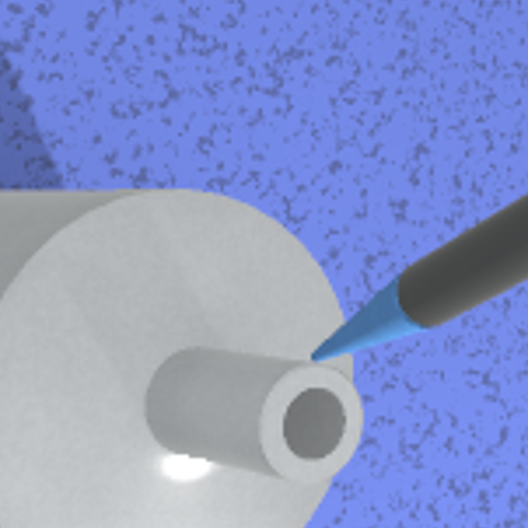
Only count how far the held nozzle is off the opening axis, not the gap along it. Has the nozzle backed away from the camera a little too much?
No
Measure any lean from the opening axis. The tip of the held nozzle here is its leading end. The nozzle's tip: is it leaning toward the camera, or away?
away
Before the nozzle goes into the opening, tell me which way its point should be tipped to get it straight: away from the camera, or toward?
Toward
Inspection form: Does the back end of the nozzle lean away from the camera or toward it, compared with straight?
The back end leans 14° toward the camera.
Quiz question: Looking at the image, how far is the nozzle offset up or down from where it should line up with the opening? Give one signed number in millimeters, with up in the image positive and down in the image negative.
+6.8 mm
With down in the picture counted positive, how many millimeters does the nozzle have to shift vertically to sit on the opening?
6.8 mm
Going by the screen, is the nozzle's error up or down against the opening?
The error is up on the screen.
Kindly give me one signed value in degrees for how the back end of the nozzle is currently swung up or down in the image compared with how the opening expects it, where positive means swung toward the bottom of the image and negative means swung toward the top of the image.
-13°
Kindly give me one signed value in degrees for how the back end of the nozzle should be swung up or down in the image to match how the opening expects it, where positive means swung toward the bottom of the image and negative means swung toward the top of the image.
+13°
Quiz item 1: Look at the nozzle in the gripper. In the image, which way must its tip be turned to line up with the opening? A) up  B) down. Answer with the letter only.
A
